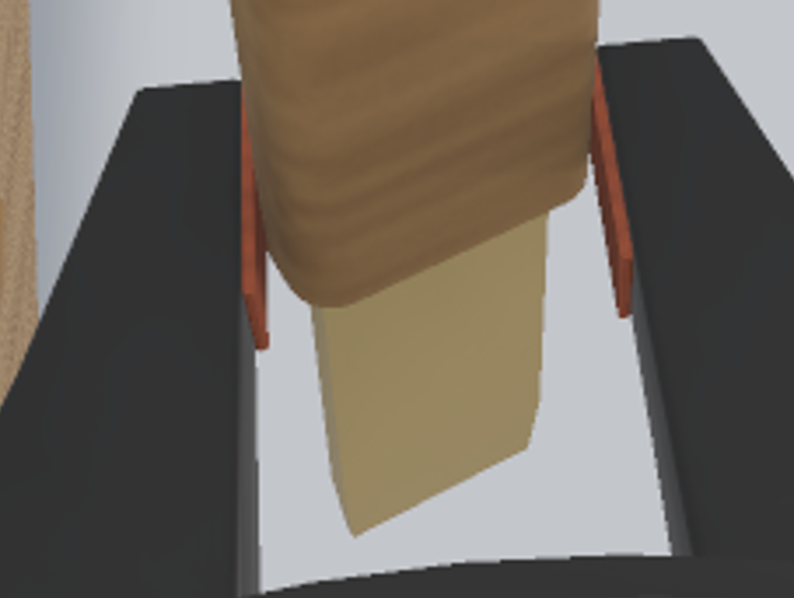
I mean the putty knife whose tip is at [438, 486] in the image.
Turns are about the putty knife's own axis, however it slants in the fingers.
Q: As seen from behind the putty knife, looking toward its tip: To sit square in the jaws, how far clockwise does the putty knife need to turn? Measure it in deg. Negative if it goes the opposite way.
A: 25.0
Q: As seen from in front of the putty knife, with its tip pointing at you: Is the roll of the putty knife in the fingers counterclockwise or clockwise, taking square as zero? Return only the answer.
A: Clockwise
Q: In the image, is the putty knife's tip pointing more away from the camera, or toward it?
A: Away
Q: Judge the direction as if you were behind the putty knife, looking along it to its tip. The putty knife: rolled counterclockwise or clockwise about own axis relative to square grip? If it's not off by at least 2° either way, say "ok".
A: Counterclockwise
